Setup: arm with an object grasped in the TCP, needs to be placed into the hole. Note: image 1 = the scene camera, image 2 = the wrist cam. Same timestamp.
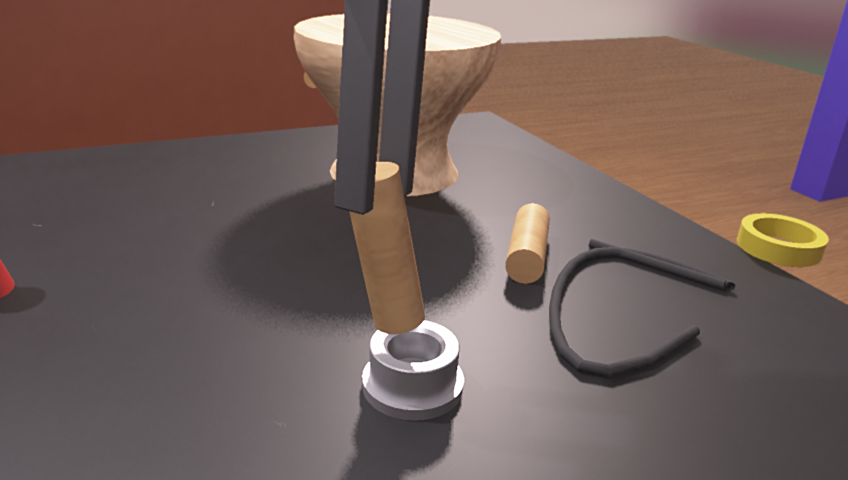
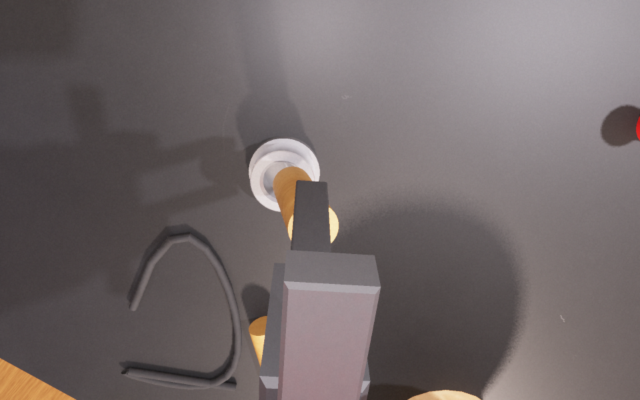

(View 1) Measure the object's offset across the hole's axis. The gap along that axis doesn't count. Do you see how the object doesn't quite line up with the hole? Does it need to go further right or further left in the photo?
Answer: It needs to go further right.
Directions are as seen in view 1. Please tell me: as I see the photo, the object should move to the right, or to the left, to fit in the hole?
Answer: To the right
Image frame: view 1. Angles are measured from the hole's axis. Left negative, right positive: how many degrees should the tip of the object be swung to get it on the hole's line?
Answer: -11°
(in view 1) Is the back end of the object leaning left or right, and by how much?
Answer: Left, 11°
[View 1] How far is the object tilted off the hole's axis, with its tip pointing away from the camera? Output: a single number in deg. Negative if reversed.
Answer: 0
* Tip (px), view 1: [399, 319]
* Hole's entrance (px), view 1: [414, 344]
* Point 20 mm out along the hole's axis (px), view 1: [417, 286]
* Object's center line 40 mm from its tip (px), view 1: [375, 195]
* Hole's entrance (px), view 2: [282, 182]
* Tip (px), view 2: [291, 185]
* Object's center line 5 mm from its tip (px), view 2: [293, 188]
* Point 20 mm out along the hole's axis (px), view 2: [279, 200]
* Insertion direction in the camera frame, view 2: [-0.02, -0.38, 0.92]
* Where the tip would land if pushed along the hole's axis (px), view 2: [292, 177]
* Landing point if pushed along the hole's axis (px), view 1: [398, 343]
